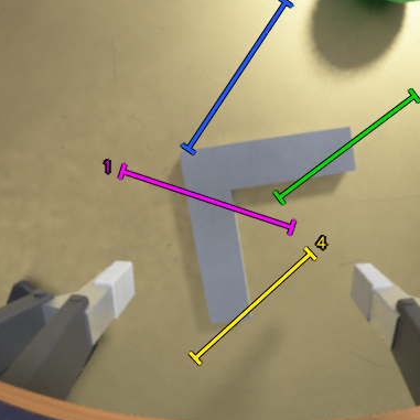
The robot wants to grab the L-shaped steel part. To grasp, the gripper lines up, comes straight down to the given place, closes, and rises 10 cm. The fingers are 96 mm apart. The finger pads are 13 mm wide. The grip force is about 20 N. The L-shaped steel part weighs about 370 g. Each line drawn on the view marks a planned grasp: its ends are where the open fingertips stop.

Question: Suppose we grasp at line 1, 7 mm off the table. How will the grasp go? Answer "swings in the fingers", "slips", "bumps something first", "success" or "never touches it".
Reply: success
